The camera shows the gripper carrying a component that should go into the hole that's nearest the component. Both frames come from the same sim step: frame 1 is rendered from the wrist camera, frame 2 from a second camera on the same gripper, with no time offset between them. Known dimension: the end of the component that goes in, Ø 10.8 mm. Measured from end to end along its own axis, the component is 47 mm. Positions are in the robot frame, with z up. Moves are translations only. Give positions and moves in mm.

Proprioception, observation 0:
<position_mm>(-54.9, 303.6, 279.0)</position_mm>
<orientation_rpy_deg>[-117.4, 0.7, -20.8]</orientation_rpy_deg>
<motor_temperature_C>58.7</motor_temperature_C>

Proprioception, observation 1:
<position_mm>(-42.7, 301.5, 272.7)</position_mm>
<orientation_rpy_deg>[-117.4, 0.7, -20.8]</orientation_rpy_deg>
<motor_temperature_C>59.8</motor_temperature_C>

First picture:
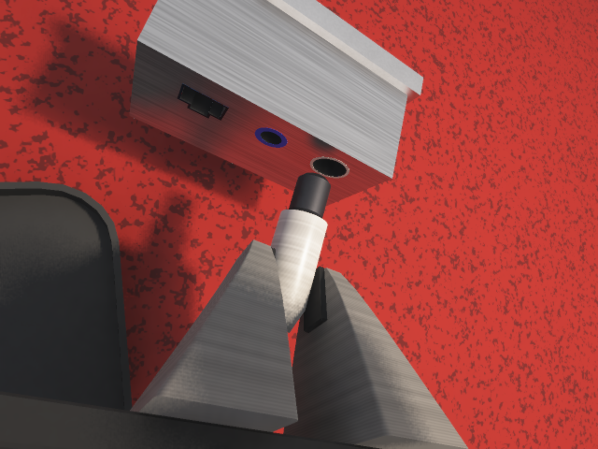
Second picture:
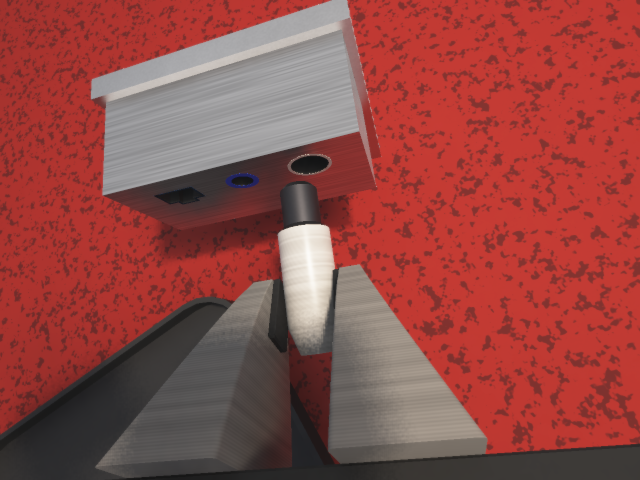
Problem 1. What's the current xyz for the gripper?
(-42.7, 301.5, 272.7)

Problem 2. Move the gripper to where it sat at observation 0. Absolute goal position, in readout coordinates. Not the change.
(-54.9, 303.6, 279.0)

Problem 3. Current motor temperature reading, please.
59.8 C
